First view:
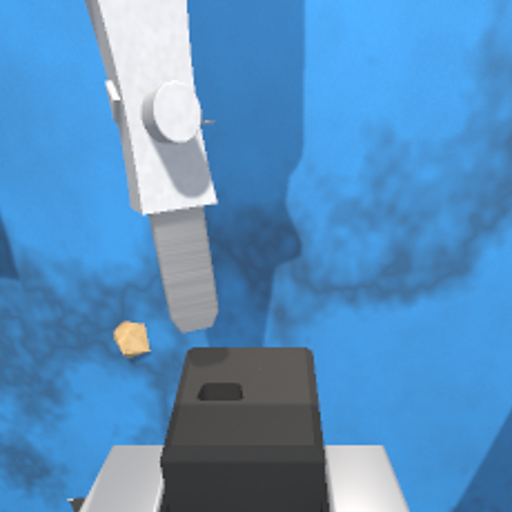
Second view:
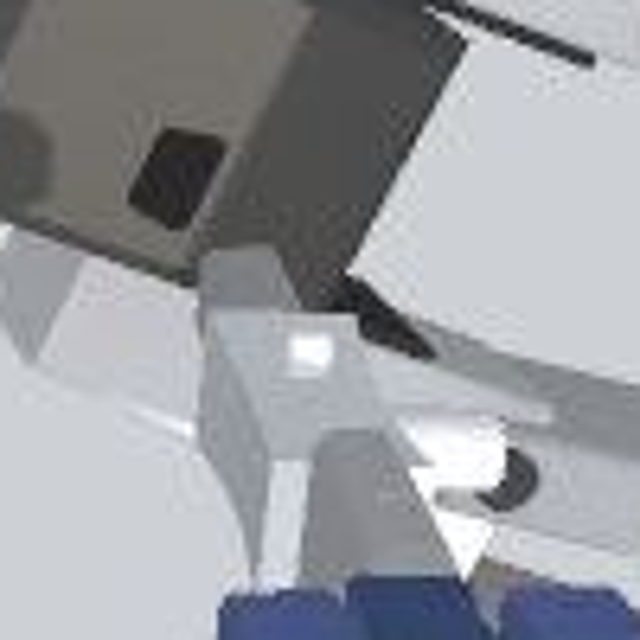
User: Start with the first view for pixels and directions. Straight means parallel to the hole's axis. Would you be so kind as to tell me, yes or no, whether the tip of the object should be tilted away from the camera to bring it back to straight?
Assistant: Yes
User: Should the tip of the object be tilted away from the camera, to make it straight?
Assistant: Yes
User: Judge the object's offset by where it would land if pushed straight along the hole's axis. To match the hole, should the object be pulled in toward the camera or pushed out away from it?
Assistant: Pushed out
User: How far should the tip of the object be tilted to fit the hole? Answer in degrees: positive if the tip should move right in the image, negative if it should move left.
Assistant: -4°
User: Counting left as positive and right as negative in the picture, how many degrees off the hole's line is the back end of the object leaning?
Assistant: 4°
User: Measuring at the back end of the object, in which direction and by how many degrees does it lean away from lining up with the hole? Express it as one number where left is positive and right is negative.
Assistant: +4°
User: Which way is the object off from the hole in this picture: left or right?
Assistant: left
